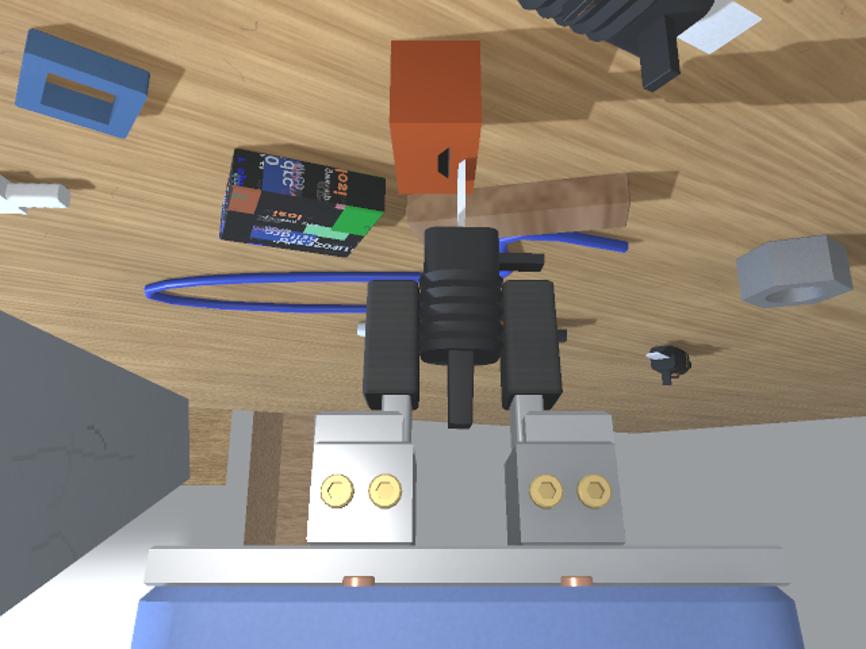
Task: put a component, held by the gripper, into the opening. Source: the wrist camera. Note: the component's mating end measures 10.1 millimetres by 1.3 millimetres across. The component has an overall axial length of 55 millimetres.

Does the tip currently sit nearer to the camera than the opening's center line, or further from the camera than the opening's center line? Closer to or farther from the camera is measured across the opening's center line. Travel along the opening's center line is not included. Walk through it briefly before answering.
Tip at (461, 170), opening at (443, 163)
Gap along the axis ≈ 0.2 mm
Pushed straight in, it lands at (461, 170)
Its miss has a component of 6.6 px further from the camera
Scale that way ≈ 2.3 px/mm
Offset = 6.6 / 2.3 = 2.9 mm
Answer: further
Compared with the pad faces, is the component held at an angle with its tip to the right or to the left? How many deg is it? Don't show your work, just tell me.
1° right
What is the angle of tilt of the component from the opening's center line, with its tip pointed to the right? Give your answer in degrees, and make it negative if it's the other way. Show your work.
Tip at (461, 170)
50 mm back along its center line: (459, 399)
If it were straight, that would be at (463, 399)
The difference has a component of 4.0 px to the left
At about 5.06 px/mm, that's 4.0 / 5.06 = 0.8 mm
Its back end leans asin(0.8 / 50) = 1° that way, so its tip points to the right
Answer: 1
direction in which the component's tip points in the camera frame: [0.02, -0.97, 0.25]
